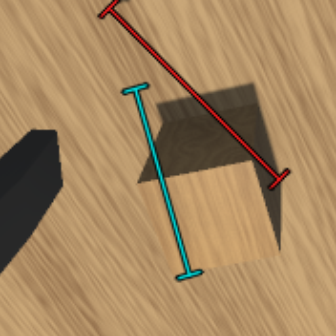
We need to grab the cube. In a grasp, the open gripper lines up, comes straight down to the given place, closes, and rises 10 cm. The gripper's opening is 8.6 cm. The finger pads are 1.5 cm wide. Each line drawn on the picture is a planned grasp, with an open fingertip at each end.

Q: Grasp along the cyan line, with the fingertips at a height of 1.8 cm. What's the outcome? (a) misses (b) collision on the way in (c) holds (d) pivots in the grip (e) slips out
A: c
